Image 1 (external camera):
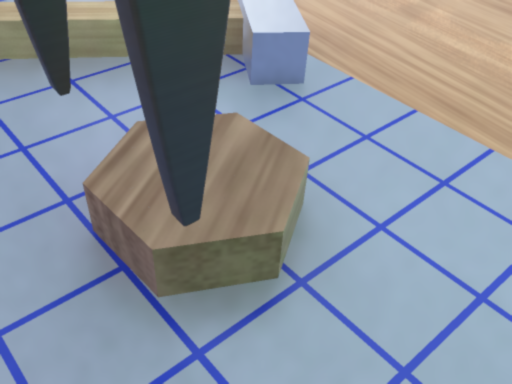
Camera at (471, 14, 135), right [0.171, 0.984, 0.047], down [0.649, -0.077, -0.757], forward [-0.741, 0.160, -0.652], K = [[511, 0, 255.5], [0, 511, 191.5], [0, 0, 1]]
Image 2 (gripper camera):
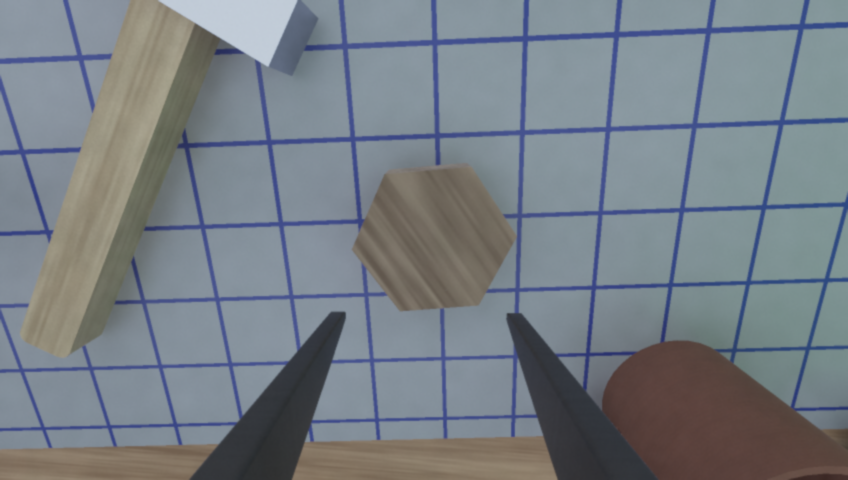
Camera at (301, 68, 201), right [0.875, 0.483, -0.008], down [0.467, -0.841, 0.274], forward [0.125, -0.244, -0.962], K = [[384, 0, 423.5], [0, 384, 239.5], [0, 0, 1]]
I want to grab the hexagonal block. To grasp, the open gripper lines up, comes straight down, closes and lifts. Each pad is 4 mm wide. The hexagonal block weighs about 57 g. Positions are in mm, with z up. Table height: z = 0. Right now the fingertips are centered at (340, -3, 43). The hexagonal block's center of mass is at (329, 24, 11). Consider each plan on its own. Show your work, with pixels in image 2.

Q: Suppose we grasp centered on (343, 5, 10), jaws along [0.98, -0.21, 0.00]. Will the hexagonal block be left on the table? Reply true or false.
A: Open fingertips: (385, 234) and (487, 319)
Their height above the table: 10 mm
Way in: a finger hits the hexagonal block at (375, 232).
Answer: true

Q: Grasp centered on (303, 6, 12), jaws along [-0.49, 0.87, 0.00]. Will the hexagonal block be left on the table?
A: Open fingertips: (368, 171) and (375, 307)
Their height above the table: 12 mm
Way in: clear.
The fingers overlap it by 11 mm from their tips.
They meet a corner or a slope.
That's too steep for friction to hold.
Answer: Yes
